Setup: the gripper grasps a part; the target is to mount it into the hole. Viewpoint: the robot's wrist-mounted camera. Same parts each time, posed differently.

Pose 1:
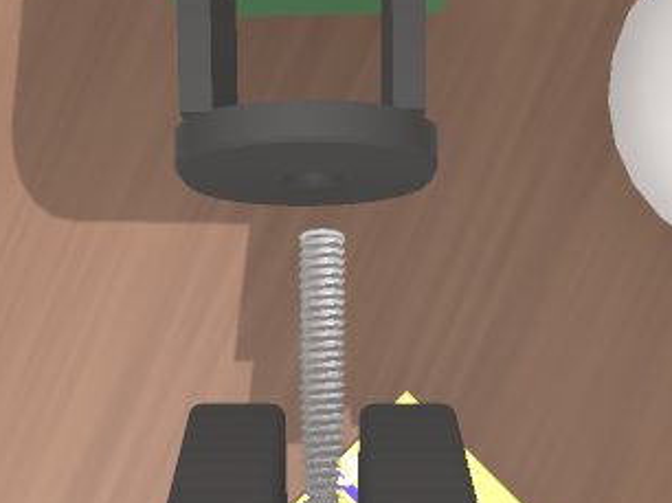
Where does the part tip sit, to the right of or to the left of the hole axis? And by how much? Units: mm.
0.9 mm right
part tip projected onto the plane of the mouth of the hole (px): (321, 185)
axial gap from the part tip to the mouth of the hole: 5.2 mm

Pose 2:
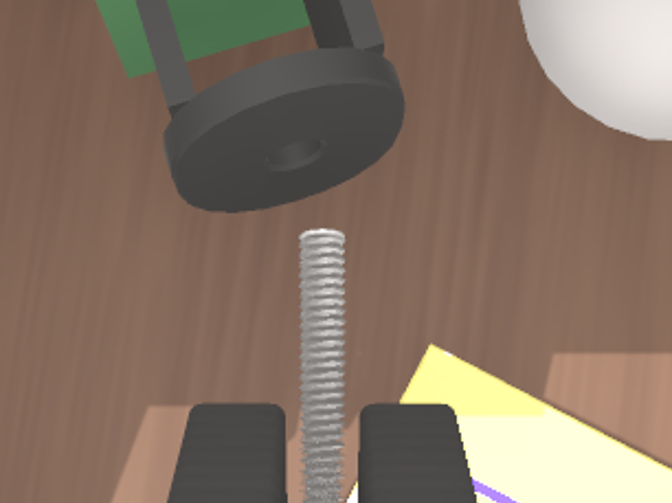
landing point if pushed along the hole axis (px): (293, 143)
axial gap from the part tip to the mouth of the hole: 10.6 mm

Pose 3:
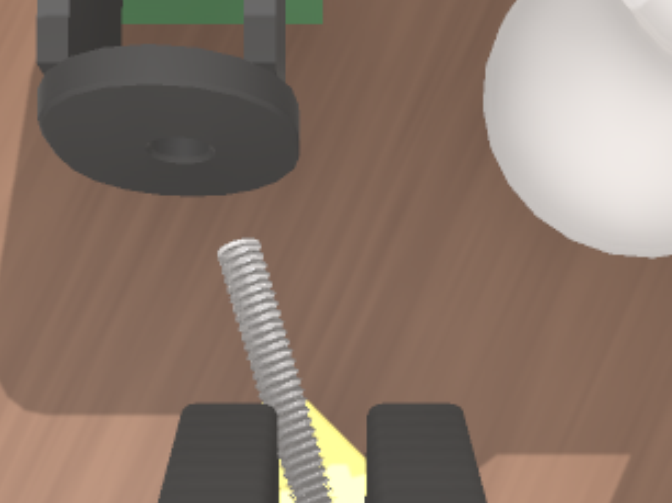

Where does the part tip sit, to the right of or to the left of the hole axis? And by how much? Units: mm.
6.2 mm right
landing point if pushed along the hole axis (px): (238, 159)
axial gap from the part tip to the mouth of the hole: 9.7 mm

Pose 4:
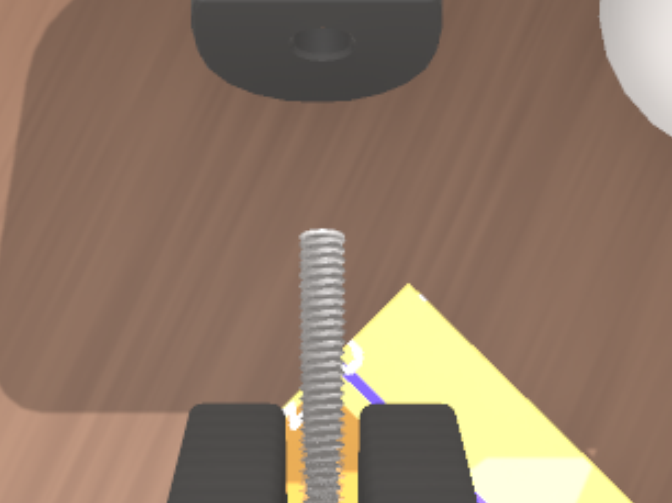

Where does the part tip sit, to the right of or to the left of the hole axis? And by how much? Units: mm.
0.0 mm
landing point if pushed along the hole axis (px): (322, 45)
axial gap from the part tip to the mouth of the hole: 21.0 mm

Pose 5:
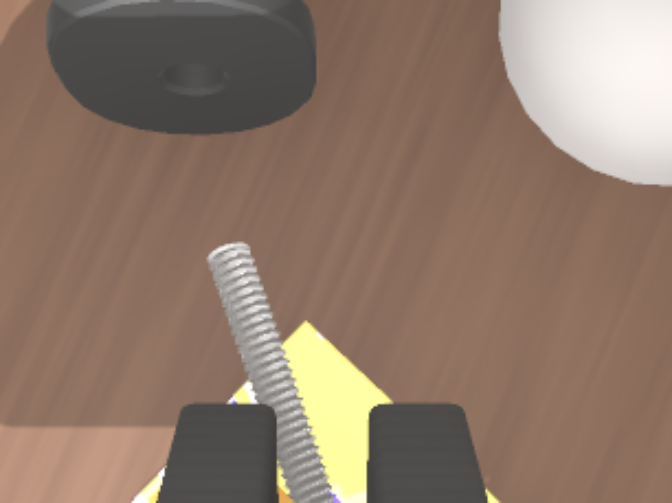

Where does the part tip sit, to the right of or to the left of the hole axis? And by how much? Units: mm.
3.2 mm right
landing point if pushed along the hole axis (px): (224, 106)
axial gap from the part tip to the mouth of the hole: 16.2 mm
